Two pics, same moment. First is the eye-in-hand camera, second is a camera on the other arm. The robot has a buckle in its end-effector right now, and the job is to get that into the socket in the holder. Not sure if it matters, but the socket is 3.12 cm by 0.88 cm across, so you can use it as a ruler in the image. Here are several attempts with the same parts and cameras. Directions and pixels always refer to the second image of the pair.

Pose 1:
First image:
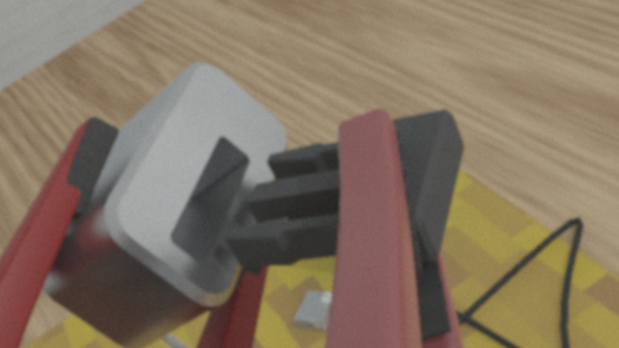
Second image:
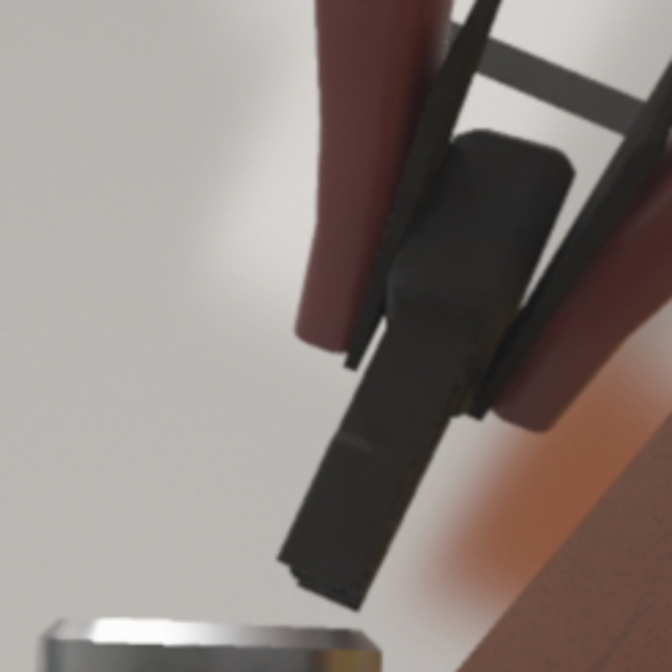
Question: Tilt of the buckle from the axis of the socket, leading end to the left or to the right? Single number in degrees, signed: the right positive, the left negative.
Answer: -23.1
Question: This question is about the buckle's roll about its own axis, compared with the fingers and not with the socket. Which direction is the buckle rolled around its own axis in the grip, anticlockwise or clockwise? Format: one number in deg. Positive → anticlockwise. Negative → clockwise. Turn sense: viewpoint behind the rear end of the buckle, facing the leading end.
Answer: -4.9
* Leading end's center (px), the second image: [322, 589]
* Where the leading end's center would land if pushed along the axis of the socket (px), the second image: [320, 633]
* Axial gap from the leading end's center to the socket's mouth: 4.5 mm

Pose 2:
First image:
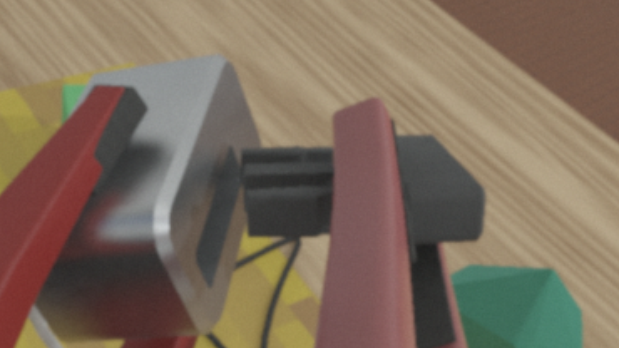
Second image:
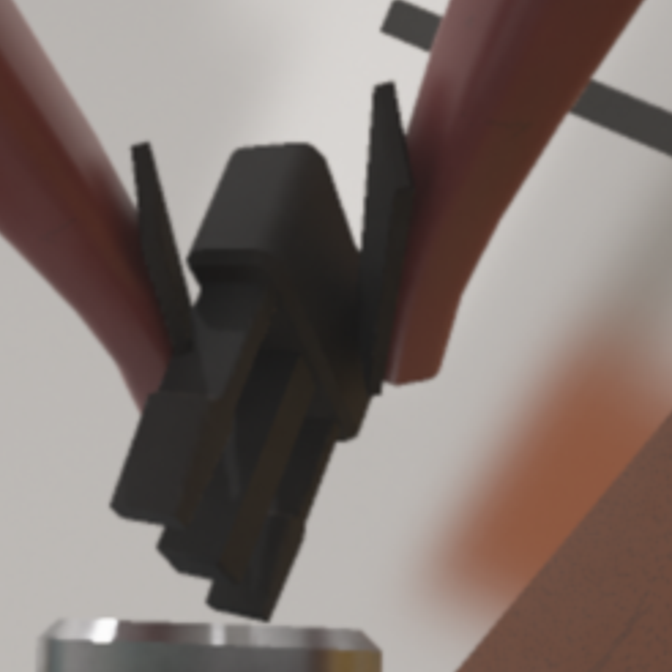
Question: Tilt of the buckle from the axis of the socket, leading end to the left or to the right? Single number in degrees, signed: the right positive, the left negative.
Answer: -18.3
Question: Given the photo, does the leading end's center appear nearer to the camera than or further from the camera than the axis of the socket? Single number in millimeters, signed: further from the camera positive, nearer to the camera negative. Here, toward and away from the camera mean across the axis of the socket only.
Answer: 0.3
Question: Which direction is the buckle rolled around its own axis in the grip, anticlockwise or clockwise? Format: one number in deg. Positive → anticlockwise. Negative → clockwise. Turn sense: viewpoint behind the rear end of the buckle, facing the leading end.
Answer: -15.5
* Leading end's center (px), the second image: [196, 569]
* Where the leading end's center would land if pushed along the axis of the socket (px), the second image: [194, 628]
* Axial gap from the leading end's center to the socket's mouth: 6.1 mm

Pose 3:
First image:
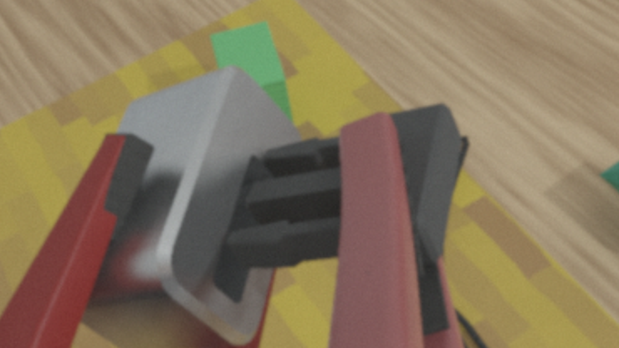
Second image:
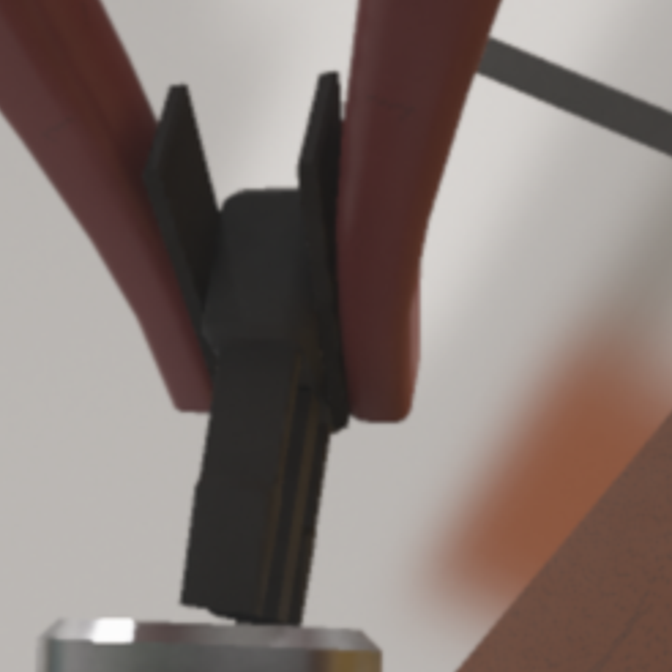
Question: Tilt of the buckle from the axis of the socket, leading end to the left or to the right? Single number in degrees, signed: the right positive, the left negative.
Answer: -6.7
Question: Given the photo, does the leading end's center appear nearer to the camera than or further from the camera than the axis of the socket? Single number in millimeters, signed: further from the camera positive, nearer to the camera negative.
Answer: 4.6
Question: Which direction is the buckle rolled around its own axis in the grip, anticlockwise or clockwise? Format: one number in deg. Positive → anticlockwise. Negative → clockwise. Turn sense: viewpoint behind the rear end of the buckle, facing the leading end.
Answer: 0.0
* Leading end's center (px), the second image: [246, 621]
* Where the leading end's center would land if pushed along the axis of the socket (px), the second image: [246, 631]
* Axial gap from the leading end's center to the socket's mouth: 1.1 mm

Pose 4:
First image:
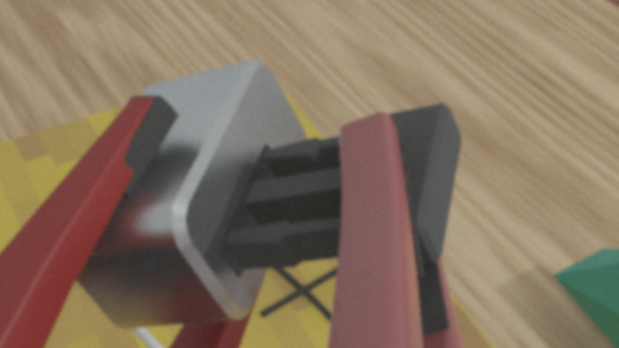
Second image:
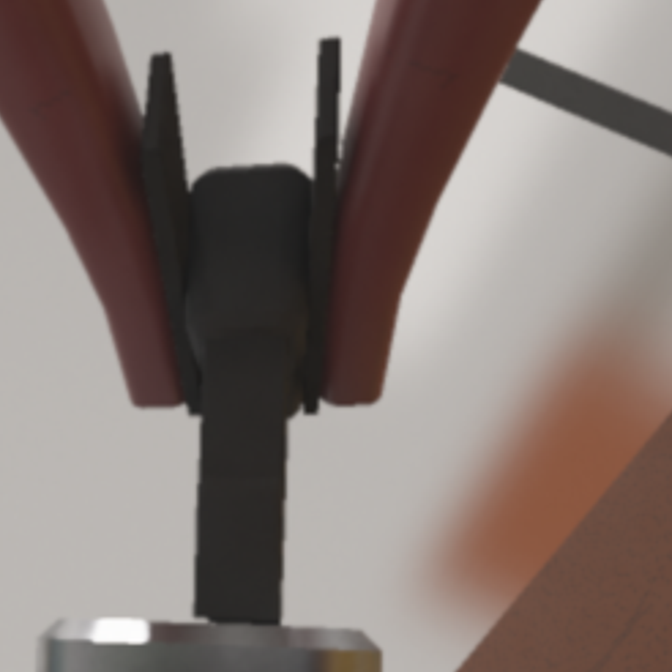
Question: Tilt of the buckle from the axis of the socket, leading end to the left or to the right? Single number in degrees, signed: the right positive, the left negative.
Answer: 0.0
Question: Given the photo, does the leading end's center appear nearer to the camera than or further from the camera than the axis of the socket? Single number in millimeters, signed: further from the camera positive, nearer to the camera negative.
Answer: 0.0
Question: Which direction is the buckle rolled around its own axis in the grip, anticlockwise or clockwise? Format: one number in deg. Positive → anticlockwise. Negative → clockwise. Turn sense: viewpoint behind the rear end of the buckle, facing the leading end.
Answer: 0.0
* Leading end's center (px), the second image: [242, 623]
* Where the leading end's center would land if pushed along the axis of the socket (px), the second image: [242, 630]
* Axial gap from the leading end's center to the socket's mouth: 0.7 mm

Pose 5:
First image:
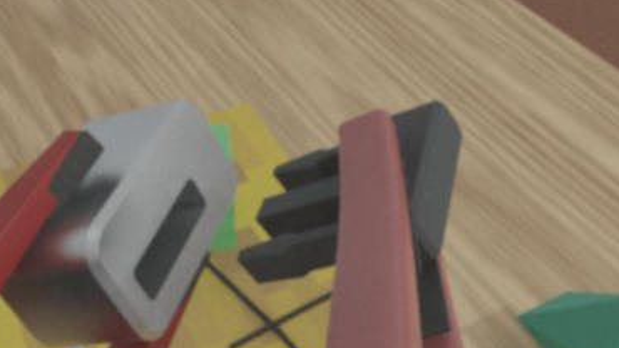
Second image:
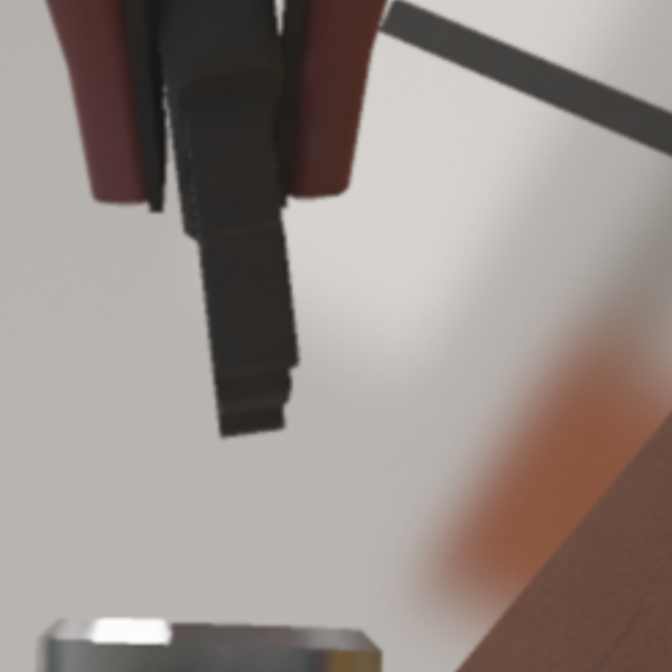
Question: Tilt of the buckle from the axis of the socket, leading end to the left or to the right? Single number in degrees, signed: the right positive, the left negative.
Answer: 8.5
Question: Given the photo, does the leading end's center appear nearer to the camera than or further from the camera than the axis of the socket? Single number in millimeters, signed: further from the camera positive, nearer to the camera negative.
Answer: 0.4
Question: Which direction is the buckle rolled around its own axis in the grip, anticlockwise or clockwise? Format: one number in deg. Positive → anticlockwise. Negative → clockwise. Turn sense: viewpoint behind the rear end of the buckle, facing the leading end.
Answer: 0.0
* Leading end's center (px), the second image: [254, 404]
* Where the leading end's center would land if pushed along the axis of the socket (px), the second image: [246, 630]
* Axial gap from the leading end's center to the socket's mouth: 23.6 mm
